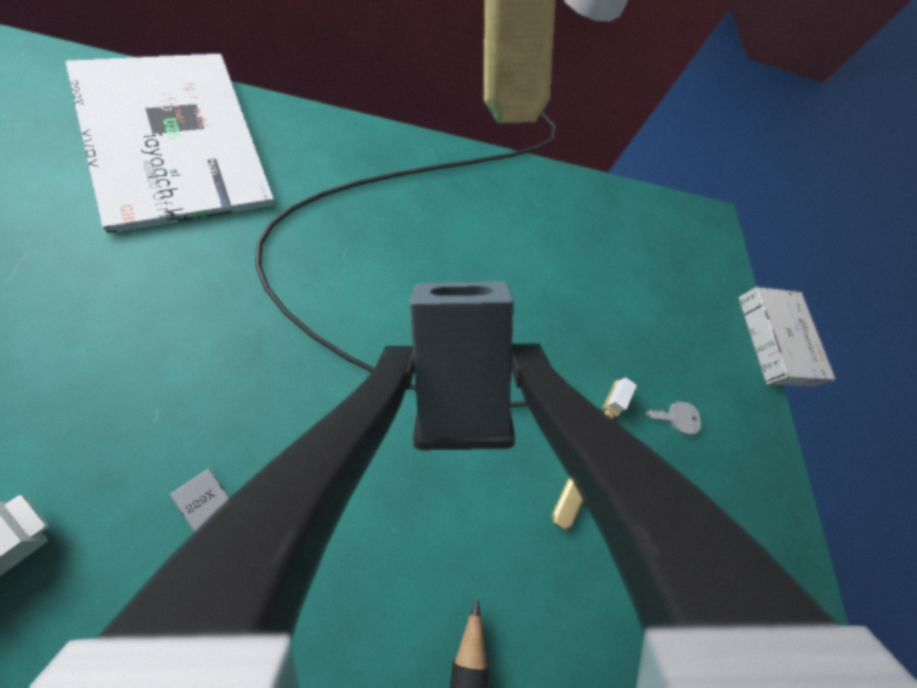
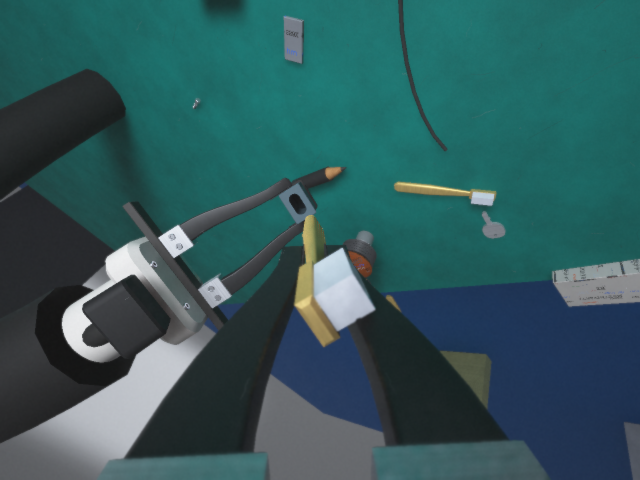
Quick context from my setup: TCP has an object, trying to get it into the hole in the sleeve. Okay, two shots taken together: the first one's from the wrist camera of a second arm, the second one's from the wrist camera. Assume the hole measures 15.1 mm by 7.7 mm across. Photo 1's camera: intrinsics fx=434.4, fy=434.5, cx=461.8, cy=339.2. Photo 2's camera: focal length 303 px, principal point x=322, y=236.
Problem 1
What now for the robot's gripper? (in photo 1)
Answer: Shift the object 12.0 mm left and 5.7 mm towards the camera. Then slide it straight in.

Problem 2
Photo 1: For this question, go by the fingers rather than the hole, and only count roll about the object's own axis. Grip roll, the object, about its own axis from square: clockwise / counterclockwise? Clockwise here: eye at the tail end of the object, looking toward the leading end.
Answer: Counterclockwise
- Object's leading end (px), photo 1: x=516, y=121
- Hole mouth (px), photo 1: x=461, y=290
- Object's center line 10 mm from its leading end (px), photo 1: x=517, y=67
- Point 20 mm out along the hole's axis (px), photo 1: x=460, y=202
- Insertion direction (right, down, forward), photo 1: [0.02, 0.92, 0.39]
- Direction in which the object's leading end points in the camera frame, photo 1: [0.02, 0.92, 0.40]
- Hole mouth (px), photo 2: x=297, y=204
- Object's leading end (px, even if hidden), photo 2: x=314, y=225
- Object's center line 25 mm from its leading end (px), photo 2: x=314, y=234
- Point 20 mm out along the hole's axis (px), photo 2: x=296, y=207
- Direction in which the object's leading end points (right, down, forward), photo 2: [-0.03, -0.21, 0.98]
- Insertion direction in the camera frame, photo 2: [-0.03, -0.21, 0.98]
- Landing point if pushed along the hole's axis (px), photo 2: x=313, y=215
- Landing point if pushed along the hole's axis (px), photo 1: x=511, y=284
